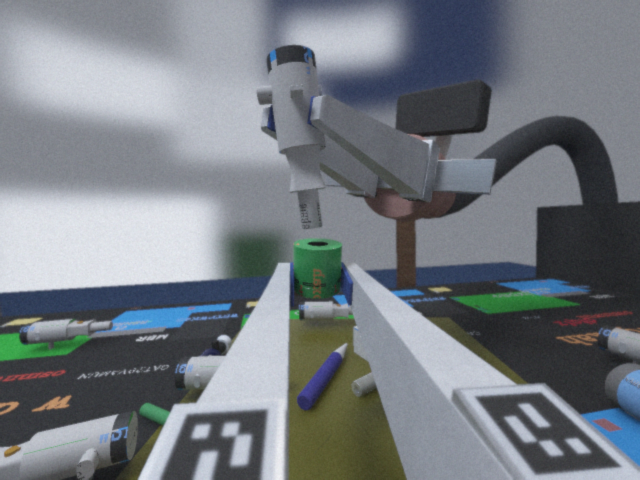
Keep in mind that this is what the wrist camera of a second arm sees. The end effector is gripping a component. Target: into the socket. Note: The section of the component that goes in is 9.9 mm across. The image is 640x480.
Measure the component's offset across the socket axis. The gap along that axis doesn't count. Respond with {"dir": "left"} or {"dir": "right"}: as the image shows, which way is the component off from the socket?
{"dir": "left"}

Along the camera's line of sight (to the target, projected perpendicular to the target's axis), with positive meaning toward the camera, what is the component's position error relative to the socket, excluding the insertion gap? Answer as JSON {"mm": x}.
{"mm": 3.4}

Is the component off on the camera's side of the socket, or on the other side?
the camera's side

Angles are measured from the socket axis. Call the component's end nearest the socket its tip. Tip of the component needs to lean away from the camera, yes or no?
Yes

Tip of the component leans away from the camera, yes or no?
No

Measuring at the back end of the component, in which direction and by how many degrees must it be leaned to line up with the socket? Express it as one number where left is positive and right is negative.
-8°

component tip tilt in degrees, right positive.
8
